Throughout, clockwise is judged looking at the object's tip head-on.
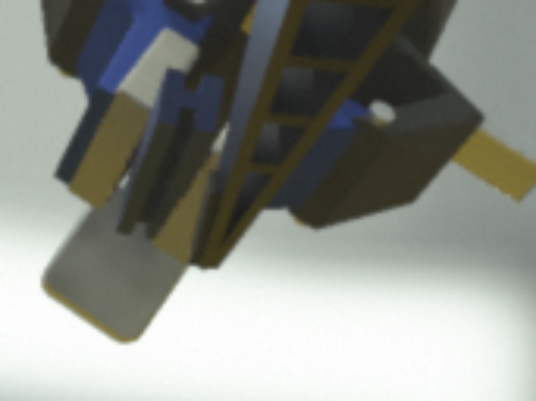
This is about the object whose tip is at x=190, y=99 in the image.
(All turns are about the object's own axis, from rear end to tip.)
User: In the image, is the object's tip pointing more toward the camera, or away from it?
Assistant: Toward

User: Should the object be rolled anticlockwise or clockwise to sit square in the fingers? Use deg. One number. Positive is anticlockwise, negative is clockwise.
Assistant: -22
